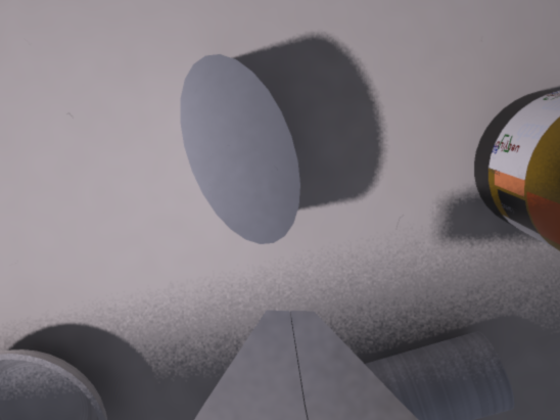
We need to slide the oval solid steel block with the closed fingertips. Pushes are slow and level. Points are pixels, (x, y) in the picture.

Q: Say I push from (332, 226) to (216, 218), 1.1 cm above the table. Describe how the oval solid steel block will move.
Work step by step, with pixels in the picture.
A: In the picture, it goes mostly left.
The center of mass is at (243, 146).
The push's line passes below the center of mass.
Pushing left, below the center of mass, turns it clockwise.
Answer: It slides, and turns clockwise by about 50° (seen from above).
